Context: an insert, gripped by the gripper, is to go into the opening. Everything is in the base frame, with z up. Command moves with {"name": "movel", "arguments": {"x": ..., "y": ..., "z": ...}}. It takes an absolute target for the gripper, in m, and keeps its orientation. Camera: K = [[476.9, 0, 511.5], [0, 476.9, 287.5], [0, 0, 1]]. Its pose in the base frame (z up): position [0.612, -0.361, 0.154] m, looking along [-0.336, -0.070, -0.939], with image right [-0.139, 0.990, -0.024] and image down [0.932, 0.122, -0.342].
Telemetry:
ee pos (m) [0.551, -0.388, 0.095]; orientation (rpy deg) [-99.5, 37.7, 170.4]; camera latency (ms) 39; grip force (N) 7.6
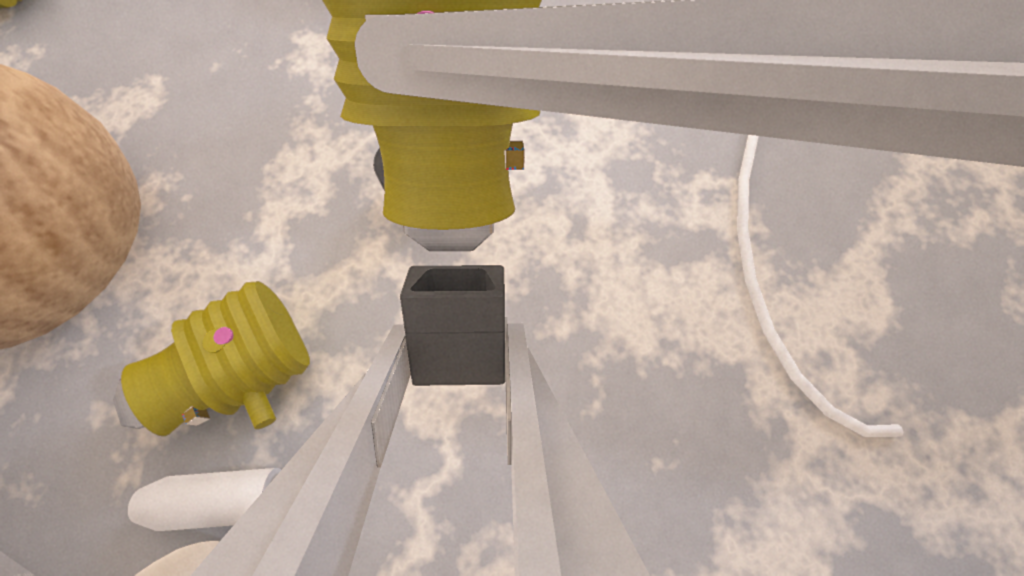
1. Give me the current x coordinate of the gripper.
0.551
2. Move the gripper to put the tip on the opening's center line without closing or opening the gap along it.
{"name": "movel", "arguments": {"x": 0.551, "y": -0.388, "z": 0.095}}
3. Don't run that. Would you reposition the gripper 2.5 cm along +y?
{"name": "movel", "arguments": {"x": 0.551, "y": -0.363, "z": 0.095}}
